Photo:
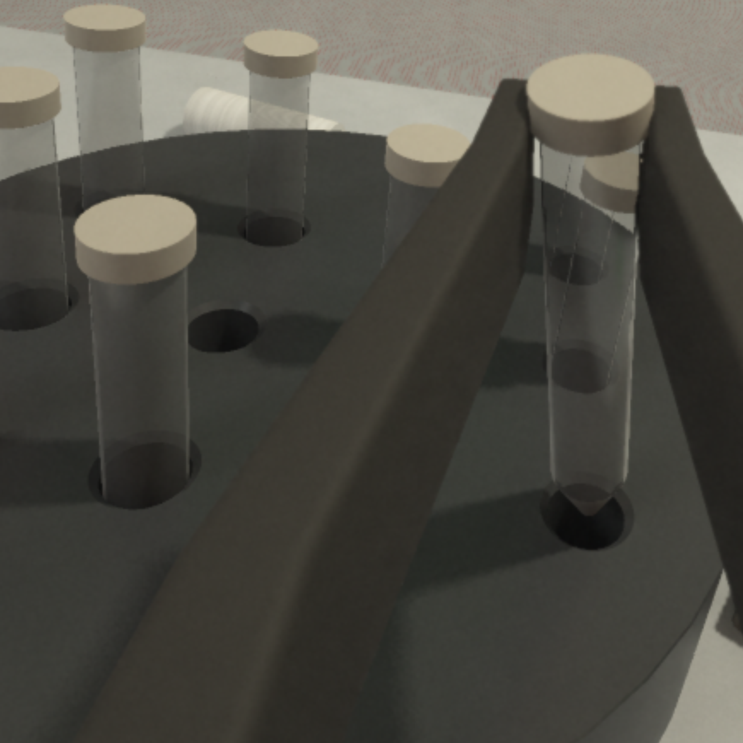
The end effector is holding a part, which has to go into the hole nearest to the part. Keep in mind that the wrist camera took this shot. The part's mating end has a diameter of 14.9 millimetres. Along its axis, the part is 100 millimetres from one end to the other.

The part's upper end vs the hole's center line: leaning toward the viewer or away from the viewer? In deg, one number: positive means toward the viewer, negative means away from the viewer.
10.7
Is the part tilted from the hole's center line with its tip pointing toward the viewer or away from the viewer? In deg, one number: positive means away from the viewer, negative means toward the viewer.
10.7
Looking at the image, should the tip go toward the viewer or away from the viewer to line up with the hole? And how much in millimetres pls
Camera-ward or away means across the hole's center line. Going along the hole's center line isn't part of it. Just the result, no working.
Toward, 0.1 mm
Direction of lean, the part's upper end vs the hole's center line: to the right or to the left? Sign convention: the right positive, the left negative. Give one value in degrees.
-7.9
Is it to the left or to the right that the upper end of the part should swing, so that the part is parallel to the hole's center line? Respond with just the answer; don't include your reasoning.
Right
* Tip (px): [589, 507]
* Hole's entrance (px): [587, 509]
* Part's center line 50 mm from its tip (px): [589, 335]
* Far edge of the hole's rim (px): [594, 479]
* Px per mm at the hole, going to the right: 5.0
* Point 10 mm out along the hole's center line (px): [596, 473]
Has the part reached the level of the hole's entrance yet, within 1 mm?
Yes
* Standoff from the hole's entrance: 0.6 mm
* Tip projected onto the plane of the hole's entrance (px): [588, 509]
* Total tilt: 13.3°
